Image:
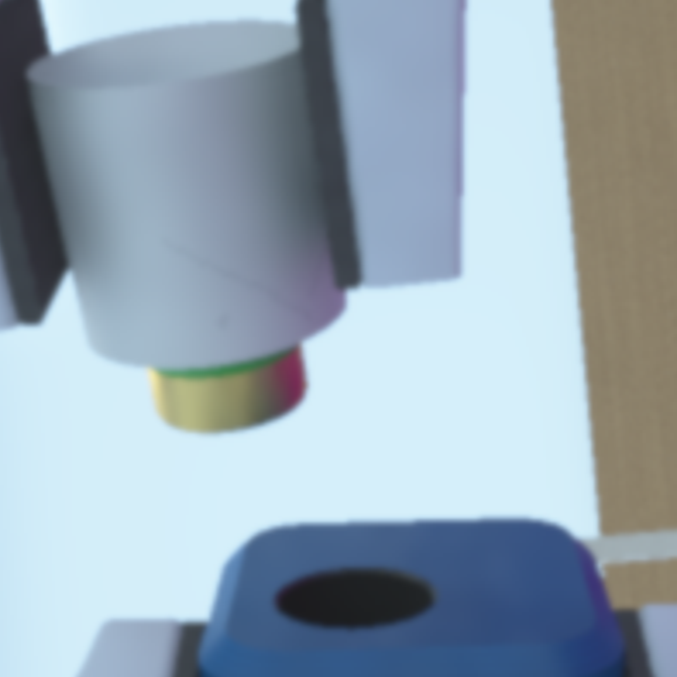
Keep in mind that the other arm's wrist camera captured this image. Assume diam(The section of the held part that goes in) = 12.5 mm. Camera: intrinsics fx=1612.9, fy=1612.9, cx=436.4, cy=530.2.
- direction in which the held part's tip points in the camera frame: [0.10, 0.87, 0.48]
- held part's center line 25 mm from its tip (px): (176, 89)
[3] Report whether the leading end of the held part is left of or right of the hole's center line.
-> left
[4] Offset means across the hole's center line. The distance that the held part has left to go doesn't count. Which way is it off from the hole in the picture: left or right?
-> Left
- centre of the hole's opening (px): (355, 596)
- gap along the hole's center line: 16 mm
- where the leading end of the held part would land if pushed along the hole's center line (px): (244, 581)
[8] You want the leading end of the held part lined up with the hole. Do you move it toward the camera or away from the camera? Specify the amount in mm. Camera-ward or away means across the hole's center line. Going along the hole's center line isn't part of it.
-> toward, 5 mm
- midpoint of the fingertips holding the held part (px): (203, 261)
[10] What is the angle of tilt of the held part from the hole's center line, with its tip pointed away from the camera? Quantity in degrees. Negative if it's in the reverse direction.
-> 8.0
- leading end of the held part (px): (233, 402)
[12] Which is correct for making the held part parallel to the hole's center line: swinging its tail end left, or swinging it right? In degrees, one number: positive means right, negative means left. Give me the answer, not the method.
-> 5.8
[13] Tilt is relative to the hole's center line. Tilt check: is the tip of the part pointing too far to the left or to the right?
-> right
